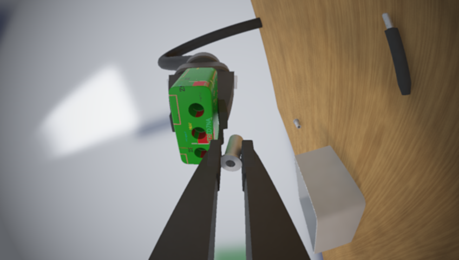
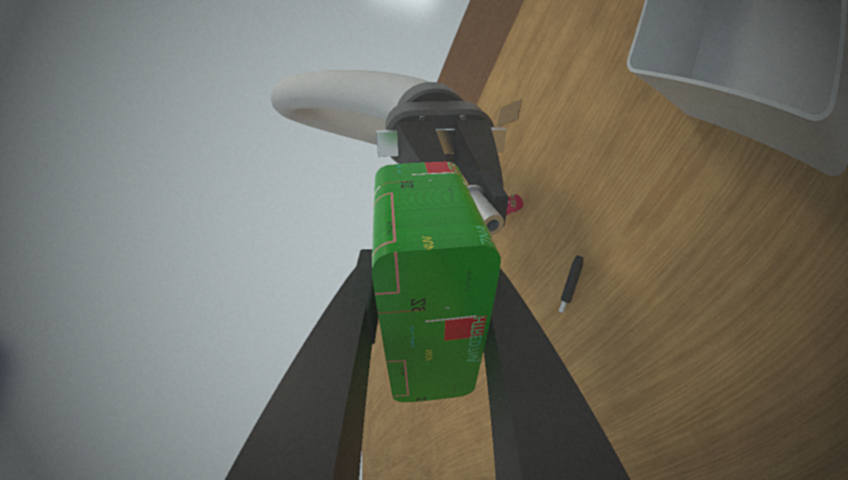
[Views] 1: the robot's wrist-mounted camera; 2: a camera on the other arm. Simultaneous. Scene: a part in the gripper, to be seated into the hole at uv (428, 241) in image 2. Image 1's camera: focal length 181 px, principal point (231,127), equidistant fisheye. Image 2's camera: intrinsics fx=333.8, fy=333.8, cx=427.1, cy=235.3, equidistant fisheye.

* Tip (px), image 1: (236,140)
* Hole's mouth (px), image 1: (198,133)
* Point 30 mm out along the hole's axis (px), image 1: (193,155)
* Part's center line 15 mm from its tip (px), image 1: (233,151)
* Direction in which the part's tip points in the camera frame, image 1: [0.17, -0.55, 0.82]
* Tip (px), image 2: (492,225)
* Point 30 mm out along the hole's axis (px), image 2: (421,209)
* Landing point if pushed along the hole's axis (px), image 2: (496,234)
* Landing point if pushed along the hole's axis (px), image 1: (236,135)
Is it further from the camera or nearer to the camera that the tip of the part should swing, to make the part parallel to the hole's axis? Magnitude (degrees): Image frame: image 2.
4.0° nearer
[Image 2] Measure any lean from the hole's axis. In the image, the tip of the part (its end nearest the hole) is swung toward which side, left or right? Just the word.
right
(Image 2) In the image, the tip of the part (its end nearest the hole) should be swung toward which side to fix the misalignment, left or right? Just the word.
left
